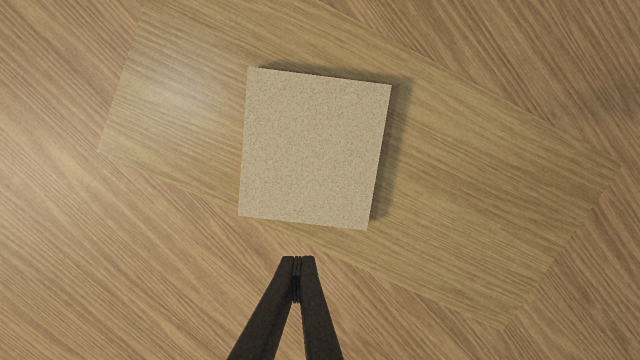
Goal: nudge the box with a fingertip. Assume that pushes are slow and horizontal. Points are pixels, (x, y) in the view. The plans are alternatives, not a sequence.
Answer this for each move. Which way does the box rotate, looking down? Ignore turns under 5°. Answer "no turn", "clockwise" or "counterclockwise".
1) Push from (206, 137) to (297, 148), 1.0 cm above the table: no turn
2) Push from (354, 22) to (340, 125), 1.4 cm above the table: clockwise
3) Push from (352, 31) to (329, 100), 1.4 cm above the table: no turn
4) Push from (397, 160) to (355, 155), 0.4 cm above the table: no turn
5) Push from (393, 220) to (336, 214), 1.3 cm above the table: clockwise
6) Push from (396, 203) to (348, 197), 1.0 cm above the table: clockwise
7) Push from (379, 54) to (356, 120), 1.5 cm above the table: clockwise
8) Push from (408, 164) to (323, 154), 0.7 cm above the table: no turn
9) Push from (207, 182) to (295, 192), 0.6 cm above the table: counterclockwise
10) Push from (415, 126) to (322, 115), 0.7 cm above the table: counterclockwise
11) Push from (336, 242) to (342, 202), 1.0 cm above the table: counterclockwise
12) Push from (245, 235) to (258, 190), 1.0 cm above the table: clockwise
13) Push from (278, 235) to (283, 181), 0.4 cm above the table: clockwise
